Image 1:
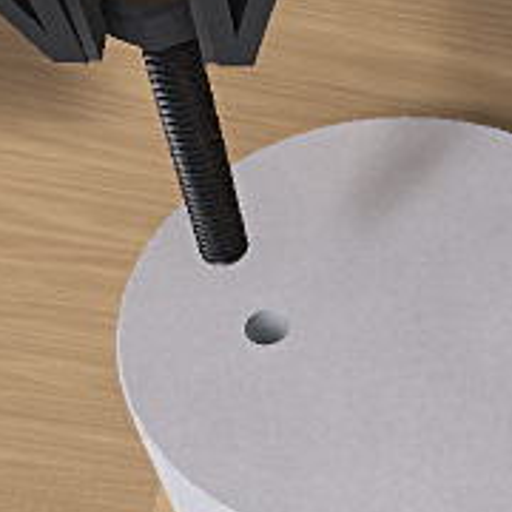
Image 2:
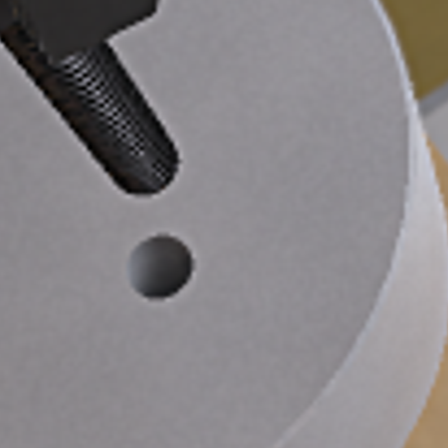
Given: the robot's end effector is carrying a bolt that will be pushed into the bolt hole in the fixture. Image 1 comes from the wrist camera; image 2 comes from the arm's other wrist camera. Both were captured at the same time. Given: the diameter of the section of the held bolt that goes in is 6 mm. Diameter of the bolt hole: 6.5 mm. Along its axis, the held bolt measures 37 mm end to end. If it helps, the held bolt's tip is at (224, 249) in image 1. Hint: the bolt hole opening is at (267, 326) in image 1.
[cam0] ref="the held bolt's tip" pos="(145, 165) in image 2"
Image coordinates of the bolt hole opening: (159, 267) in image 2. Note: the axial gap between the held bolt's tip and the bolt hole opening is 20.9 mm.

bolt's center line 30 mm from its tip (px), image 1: (169, 42)
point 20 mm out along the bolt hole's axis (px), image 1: (243, 227)
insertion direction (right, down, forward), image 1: [0.05, 0.65, 0.76]
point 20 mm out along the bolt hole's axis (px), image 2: (93, 188)
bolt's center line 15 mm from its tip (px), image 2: (87, 84)
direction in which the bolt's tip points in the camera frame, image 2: [0.13, 0.30, 0.95]
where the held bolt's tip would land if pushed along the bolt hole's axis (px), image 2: (208, 250)
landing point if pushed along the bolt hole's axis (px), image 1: (252, 353)

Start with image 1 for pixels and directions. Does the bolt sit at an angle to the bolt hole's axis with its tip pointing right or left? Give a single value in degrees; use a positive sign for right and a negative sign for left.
0

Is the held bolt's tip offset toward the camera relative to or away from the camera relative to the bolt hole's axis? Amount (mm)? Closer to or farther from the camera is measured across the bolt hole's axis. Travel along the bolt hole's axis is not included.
toward, 4 mm

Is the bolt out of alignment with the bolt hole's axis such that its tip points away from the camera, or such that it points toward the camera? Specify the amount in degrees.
0 degrees
